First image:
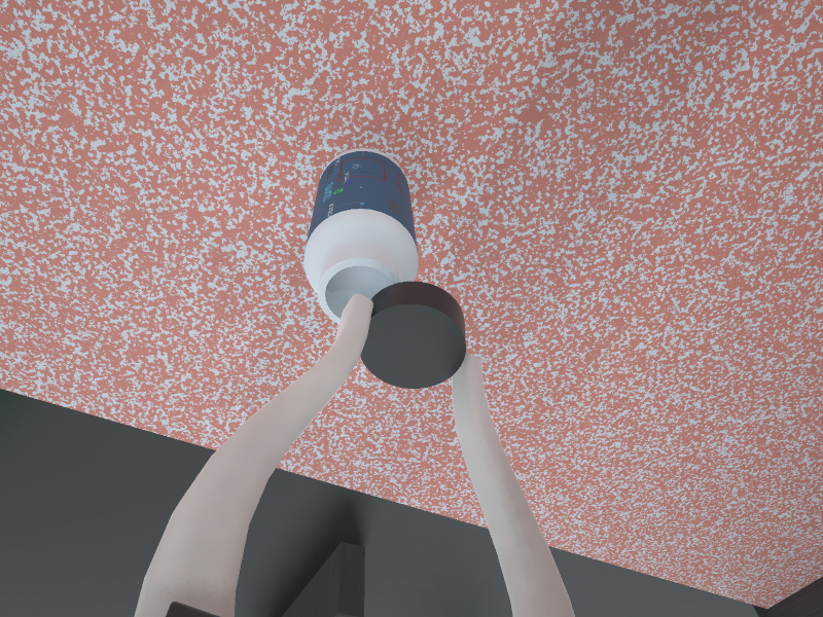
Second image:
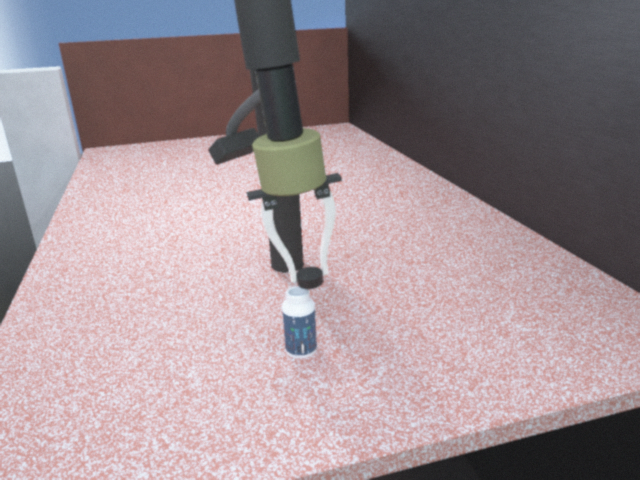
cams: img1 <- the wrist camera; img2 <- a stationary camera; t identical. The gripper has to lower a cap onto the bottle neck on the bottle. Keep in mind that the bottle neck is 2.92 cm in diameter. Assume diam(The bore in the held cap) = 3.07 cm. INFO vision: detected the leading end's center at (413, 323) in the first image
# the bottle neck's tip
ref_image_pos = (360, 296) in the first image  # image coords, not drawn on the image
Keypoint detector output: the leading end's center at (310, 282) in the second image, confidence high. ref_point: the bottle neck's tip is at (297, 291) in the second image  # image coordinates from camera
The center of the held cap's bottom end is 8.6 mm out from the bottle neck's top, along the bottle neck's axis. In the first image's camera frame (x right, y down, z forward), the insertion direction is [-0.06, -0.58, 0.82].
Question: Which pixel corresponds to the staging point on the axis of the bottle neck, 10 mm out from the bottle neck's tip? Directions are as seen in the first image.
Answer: (360, 313)
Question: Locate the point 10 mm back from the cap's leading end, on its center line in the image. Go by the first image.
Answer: (412, 342)
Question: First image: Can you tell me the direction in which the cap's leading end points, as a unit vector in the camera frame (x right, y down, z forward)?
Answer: [0.05, -0.56, 0.82]
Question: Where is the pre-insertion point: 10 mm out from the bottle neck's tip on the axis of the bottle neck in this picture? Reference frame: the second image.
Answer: (297, 284)
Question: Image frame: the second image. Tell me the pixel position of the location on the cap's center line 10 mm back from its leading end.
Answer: (309, 275)
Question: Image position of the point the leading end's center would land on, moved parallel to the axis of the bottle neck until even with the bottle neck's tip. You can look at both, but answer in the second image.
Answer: (310, 288)
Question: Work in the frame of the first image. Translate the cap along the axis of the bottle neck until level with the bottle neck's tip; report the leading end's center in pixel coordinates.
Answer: (412, 309)
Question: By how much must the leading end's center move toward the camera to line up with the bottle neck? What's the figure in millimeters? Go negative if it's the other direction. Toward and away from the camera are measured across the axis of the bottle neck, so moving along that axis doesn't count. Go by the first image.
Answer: 6.2
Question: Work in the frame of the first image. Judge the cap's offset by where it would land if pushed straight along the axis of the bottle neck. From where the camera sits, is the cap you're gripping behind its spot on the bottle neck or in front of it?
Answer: Behind
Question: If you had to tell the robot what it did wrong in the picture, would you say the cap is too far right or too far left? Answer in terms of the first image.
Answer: I'd say it's too far right.
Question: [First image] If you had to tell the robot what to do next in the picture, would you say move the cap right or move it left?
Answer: I'd say move it left.
